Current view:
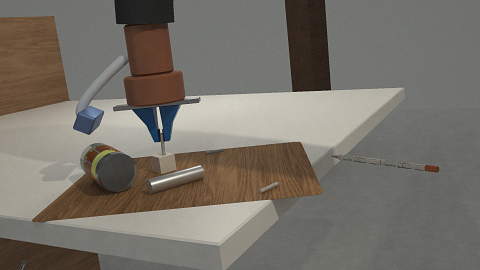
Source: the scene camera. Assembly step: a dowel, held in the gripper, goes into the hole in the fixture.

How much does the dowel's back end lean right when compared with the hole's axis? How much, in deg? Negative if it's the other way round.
2
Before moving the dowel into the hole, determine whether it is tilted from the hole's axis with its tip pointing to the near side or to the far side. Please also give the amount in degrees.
Can't tell exactly from this view: probably between 16° to the near side and 32° to the far side. A closer look or another angle would help.
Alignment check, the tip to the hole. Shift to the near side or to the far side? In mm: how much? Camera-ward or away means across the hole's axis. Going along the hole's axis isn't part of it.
Unclear from this view: probably between 8 mm to the near side and 17 mm to the far side. I'd look again from closer, or from another side.
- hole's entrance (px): [164, 154]
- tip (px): [163, 154]
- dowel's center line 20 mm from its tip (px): [162, 140]
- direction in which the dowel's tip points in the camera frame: [0.08, 0.99, 0.15]
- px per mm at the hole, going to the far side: 0.2
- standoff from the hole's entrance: 0 mm
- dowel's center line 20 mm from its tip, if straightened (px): [161, 140]
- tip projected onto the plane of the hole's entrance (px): [163, 154]
